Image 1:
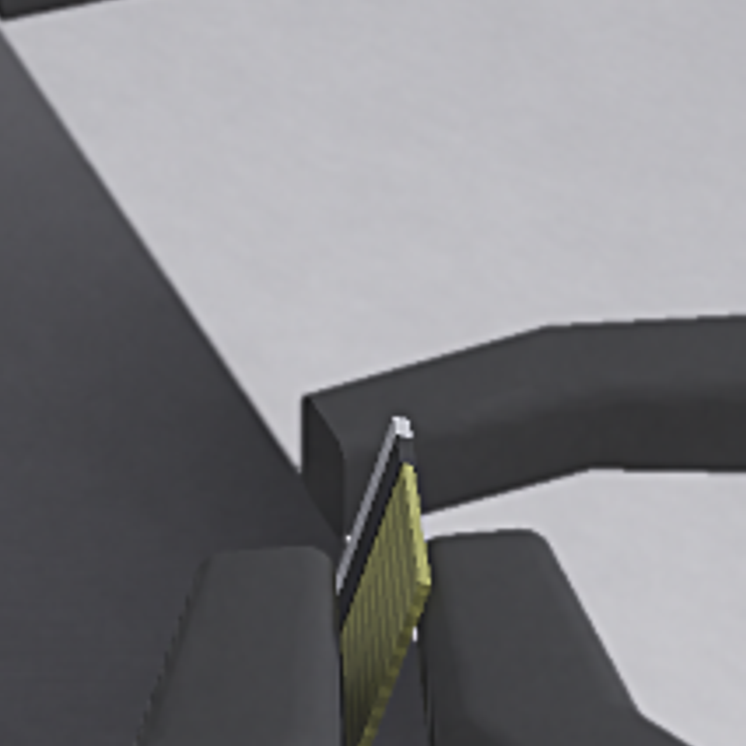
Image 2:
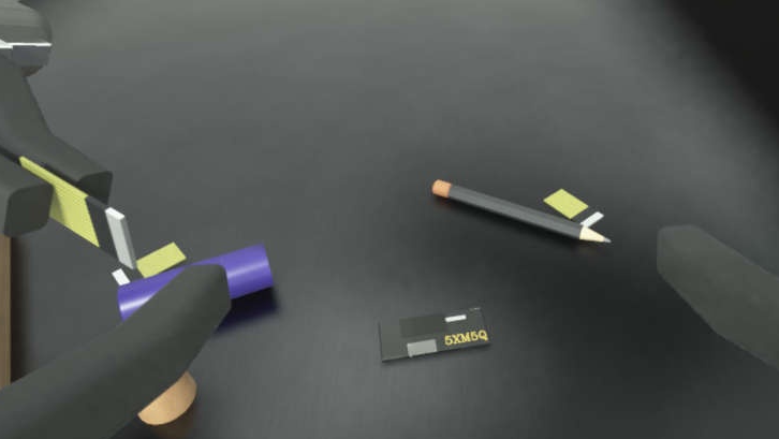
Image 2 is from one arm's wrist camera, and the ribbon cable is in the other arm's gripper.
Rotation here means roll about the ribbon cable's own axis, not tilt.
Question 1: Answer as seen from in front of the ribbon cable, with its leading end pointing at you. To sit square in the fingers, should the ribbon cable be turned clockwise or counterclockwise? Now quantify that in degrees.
23° clockwise
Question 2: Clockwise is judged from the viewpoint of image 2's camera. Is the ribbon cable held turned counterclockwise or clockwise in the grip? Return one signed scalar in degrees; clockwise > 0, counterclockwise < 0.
-23
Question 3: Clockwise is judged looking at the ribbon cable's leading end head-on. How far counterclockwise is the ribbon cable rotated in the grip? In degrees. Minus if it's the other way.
23
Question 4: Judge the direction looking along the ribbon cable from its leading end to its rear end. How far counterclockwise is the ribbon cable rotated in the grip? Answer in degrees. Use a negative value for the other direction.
23
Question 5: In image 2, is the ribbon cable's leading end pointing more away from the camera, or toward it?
Toward
